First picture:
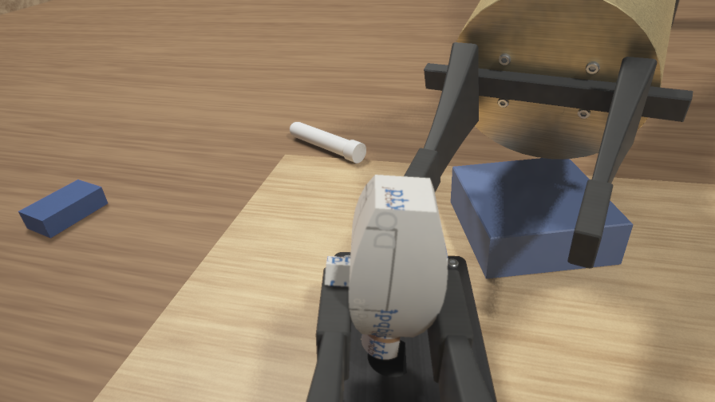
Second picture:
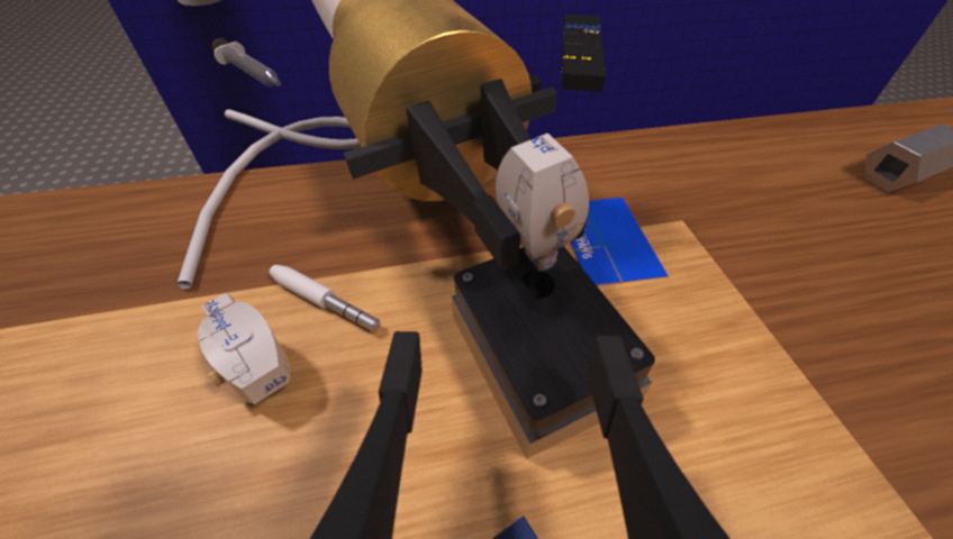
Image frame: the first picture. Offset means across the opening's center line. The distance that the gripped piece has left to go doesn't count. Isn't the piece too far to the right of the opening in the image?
No

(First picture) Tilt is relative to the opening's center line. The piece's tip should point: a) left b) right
b

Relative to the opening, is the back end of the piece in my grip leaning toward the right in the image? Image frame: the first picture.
Yes

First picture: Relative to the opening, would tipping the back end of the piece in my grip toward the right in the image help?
No

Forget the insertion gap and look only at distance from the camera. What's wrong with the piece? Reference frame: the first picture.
Too close to the camera.

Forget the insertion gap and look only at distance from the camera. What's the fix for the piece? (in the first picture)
Move it away from the camera.

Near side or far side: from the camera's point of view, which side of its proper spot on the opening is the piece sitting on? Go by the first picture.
Near side
